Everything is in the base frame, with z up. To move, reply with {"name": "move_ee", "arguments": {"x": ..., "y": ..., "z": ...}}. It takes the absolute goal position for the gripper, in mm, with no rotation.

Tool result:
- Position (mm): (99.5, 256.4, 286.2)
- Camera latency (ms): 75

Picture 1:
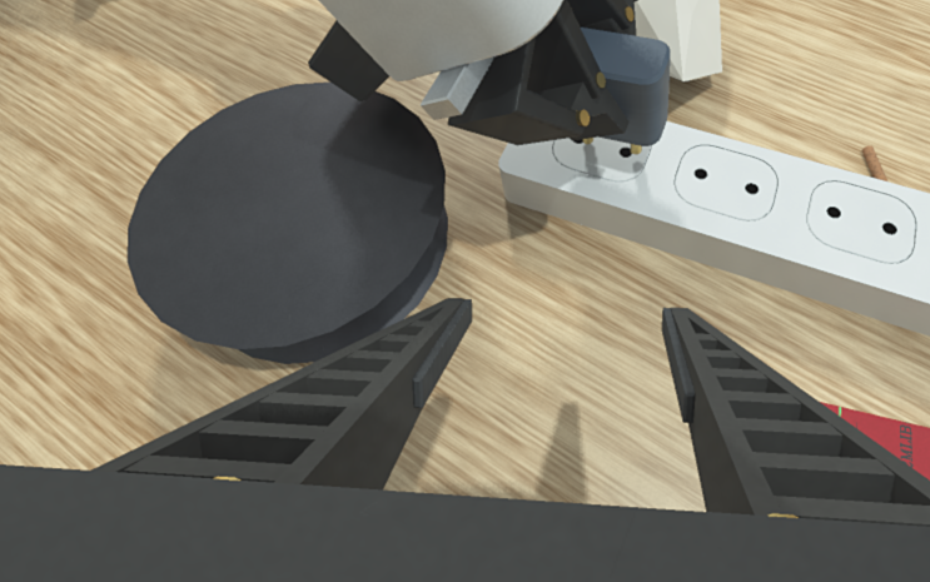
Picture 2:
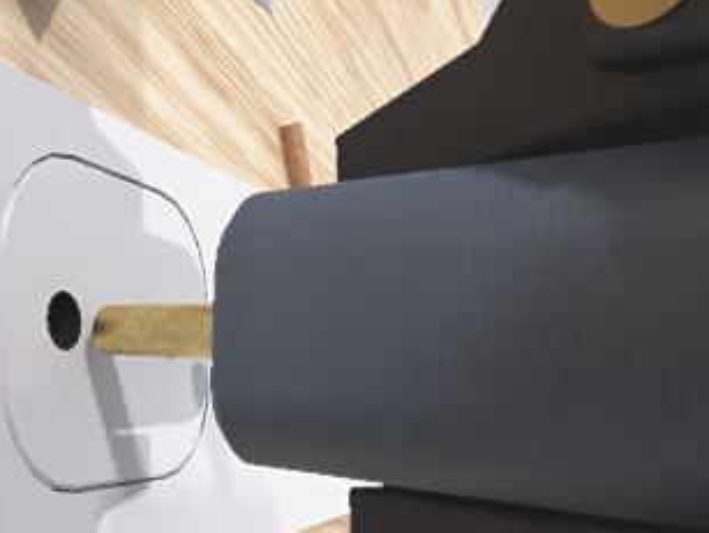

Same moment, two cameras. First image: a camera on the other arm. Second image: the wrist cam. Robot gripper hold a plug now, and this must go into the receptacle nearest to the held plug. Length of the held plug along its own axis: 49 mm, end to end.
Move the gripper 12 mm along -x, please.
{"name": "move_ee", "arguments": {"x": 87.5, "y": 256.4, "z": 286.2}}
